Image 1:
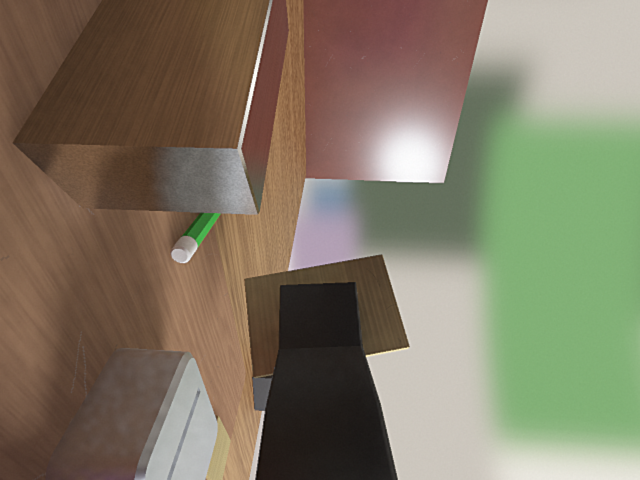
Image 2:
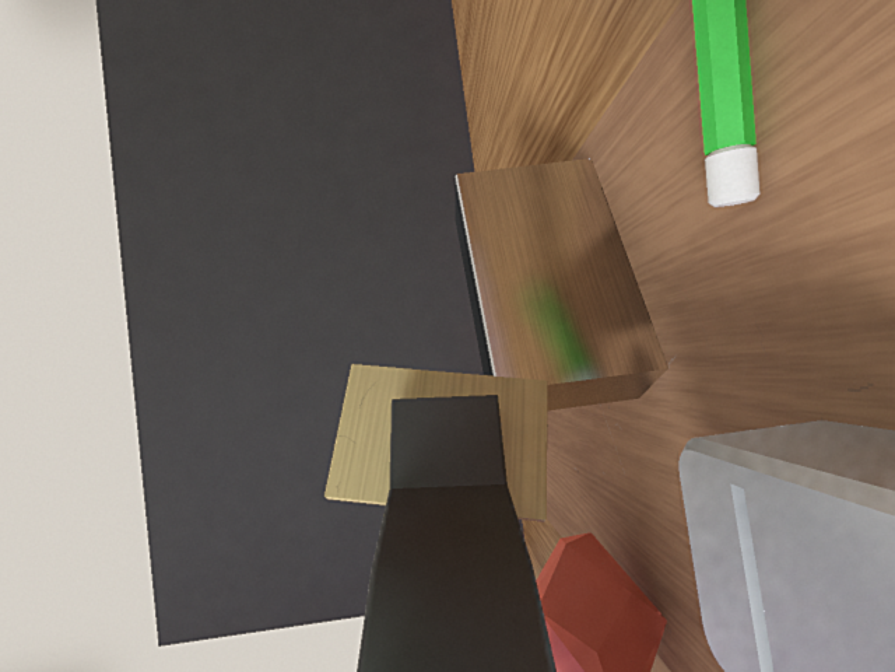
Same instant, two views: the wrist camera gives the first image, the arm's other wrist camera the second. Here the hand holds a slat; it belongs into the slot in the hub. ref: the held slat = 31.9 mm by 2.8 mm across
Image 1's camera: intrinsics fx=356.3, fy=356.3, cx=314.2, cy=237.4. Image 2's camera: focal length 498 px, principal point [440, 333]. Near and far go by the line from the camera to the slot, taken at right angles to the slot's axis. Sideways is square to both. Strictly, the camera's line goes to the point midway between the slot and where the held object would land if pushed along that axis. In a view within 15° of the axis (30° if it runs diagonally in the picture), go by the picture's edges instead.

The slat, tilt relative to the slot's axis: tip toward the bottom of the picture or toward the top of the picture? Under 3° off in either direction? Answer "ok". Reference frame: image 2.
down
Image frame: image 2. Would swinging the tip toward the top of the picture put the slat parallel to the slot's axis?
yes
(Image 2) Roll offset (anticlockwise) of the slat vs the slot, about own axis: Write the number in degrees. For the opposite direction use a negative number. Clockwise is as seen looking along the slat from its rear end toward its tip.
25
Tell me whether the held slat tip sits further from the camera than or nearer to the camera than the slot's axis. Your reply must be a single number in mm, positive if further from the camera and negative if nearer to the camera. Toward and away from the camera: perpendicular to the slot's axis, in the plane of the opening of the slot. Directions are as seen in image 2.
26.8
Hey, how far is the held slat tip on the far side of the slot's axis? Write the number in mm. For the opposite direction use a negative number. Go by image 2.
26.8
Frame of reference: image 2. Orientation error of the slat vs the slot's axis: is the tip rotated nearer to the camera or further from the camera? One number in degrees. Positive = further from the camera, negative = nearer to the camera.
-2
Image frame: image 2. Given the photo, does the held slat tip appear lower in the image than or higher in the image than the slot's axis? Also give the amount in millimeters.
29.6 mm higher
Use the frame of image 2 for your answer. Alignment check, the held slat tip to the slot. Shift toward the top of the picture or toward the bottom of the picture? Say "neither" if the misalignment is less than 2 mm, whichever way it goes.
down
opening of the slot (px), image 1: [184, 434]
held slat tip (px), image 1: [248, 325]
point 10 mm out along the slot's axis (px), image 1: [213, 436]
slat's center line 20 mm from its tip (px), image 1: [310, 314]
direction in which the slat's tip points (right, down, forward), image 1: [-0.98, 0.17, -0.05]
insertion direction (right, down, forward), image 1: [-1.00, -0.04, 0.05]
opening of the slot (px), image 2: [753, 590]
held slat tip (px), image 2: [546, 447]
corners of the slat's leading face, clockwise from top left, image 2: [547, 380], [546, 520], [544, 522], [546, 384]
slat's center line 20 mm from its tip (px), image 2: [459, 439]
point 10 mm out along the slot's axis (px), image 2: [692, 599]
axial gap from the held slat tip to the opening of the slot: 22.1 mm
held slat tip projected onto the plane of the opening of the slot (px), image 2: [640, 434]
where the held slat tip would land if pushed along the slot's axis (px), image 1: [181, 322]
